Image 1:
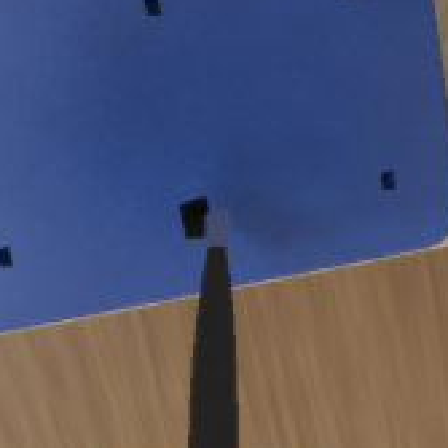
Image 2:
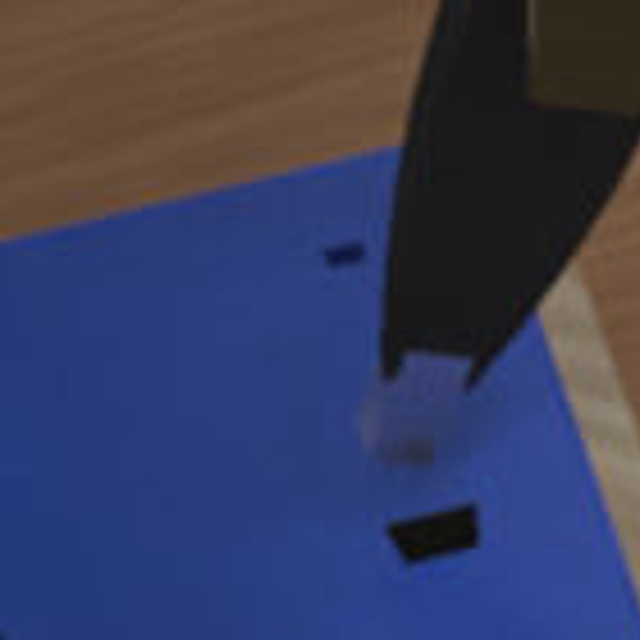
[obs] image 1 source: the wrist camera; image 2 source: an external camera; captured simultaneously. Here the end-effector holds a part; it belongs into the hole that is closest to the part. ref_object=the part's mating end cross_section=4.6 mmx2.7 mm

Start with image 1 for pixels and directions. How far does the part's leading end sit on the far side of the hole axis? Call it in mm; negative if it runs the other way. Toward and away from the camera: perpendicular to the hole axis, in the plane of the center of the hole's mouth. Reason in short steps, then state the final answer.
Image 1: tip at (217, 223), hole at (196, 219)
Image 2: tip at (395, 445), hole at (436, 534)
Let g be the gap along the axis, d the offset away from image 1's camera, and s the offset to the right in image 1
s ≈ 2.4 mm
In image 1 it looks 0.9 mm out along the axis: 0.36 g + 0.93 d - 0.02 s = 0.9
In image 2 it looks 5.3 mm out along the axis: 0.68 g + 0.08 d + 0.73 s = 5.3
Solving: g = 5.3 mm, d = -1.0 mm
=> -1.0
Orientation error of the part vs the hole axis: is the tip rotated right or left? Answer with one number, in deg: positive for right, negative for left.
9
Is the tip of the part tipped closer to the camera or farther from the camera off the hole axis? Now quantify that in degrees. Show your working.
If it were straight, the part would be seen about 21° from end-on
It's seen about 43° from end-on
Its back end leans 43 - 21 = 22° farther from the camera, so its tip points closer to the camera
=> 22 deg closer
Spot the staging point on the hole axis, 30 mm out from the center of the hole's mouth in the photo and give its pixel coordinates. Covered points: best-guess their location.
(216, 325)
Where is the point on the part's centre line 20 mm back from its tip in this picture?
(216, 353)
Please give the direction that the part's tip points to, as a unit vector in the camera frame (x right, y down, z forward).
[0.10, -0.70, 0.71]
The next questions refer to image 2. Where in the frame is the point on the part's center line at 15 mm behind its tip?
(464, 271)
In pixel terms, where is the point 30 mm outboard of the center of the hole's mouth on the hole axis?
(357, 142)
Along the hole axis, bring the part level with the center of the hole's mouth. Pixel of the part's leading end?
(409, 510)
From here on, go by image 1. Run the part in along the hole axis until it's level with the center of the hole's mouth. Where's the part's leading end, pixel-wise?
(214, 207)
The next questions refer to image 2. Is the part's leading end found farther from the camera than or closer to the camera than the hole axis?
farther
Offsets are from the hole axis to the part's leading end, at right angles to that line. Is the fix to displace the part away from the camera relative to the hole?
No
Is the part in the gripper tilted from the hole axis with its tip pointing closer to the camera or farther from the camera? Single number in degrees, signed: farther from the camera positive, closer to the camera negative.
7
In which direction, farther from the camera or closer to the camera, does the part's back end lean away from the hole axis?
closer
